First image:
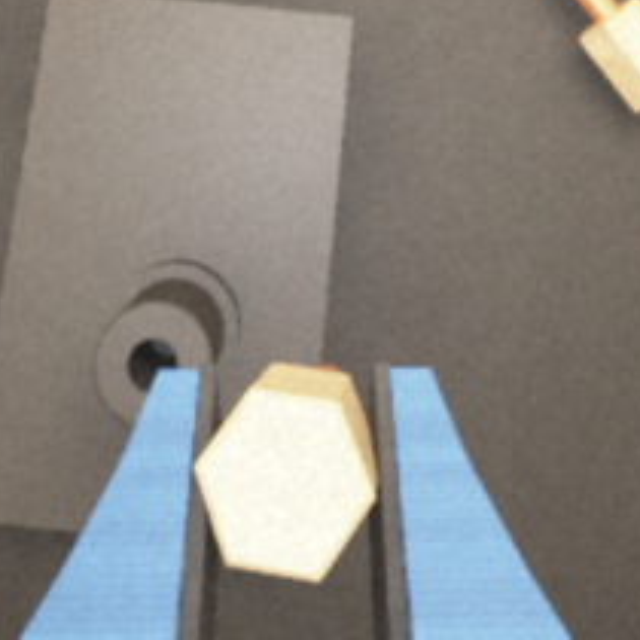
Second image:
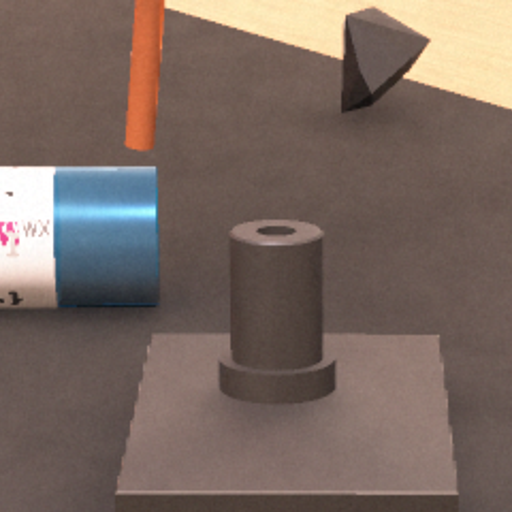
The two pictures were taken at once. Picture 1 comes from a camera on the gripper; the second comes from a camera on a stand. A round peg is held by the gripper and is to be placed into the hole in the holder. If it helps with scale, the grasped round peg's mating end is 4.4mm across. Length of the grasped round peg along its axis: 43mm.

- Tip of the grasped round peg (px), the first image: (325, 387)
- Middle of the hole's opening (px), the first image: (152, 365)
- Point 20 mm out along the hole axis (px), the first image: (124, 409)
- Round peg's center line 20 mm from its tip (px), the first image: (310, 421)
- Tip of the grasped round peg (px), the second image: (139, 145)
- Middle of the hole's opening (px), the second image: (276, 230)
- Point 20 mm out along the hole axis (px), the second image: (275, 105)
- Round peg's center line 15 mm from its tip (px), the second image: (146, 50)
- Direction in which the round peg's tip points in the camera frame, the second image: [-0.13, 0.90, 0.42]
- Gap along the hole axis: 14.1 mm
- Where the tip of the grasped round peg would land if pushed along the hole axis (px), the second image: (141, 234)
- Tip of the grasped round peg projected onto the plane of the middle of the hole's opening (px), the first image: (322, 359)
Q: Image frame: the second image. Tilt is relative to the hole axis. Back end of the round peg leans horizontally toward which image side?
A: Right
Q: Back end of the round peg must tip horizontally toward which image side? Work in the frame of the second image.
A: Left
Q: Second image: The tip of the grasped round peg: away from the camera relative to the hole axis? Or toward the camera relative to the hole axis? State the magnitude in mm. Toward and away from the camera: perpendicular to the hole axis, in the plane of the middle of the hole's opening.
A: Toward, 1.7 mm
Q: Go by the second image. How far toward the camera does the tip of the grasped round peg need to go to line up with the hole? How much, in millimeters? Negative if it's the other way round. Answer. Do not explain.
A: -1.7
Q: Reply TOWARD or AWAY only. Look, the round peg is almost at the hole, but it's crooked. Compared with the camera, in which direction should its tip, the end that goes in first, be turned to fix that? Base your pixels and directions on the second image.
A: TOWARD
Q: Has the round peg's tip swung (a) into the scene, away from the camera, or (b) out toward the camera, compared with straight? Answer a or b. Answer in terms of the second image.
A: a
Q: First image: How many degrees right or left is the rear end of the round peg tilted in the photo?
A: 5° left.
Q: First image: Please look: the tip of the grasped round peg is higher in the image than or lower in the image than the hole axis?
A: Higher
